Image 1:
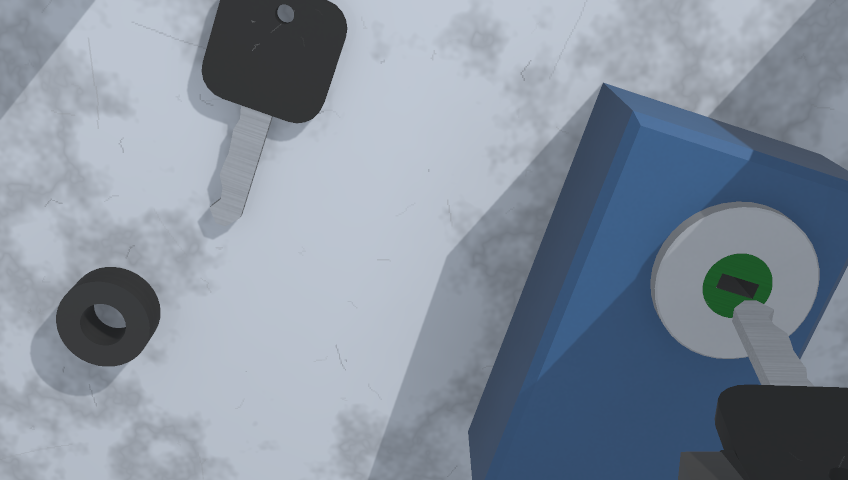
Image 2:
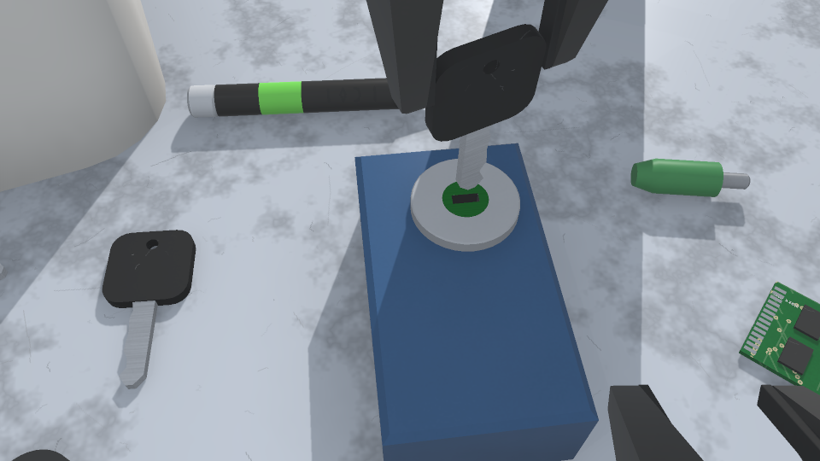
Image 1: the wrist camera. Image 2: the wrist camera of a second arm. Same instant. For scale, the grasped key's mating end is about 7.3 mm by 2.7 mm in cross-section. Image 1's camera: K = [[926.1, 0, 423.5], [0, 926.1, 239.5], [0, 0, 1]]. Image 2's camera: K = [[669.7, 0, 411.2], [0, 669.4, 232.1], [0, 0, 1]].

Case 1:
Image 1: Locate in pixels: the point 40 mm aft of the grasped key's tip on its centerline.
(820, 446)
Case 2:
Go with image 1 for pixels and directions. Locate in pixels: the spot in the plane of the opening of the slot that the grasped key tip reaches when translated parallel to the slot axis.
(736, 291)
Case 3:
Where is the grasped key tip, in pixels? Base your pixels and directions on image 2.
(469, 184)
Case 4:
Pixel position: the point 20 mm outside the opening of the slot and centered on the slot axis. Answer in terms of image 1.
(775, 330)
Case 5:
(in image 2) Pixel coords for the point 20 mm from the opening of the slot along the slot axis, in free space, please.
(471, 150)
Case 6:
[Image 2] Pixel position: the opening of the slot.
(465, 198)
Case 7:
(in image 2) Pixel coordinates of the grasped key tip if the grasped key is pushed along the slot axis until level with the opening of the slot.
(467, 201)
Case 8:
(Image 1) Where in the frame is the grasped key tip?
(749, 307)
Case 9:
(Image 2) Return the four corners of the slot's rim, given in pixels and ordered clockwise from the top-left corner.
(451, 195), (477, 193), (479, 201), (453, 204)
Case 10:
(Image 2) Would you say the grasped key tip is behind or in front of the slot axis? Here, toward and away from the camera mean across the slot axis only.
in front
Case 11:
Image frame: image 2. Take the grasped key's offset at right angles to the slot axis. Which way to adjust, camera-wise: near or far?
Far.
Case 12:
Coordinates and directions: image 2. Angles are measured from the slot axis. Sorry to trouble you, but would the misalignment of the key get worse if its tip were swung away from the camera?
Yes
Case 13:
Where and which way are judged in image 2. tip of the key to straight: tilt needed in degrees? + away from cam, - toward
-8°
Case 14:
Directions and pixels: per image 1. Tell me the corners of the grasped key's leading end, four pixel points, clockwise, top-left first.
(744, 300), (756, 300), (754, 313), (742, 313)
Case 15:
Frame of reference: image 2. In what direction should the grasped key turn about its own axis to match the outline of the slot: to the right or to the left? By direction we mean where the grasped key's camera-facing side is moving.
left
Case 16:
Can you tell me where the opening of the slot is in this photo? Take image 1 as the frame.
(737, 286)
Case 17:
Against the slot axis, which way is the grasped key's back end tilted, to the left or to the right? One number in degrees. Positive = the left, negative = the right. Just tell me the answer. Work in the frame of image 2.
-1
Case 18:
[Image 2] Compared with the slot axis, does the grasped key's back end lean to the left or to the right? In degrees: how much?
right, 1°
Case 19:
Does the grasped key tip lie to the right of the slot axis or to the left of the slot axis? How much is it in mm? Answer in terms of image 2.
right, 0.6 mm
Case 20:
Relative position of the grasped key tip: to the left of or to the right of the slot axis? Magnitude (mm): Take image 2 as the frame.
right, 0.6 mm
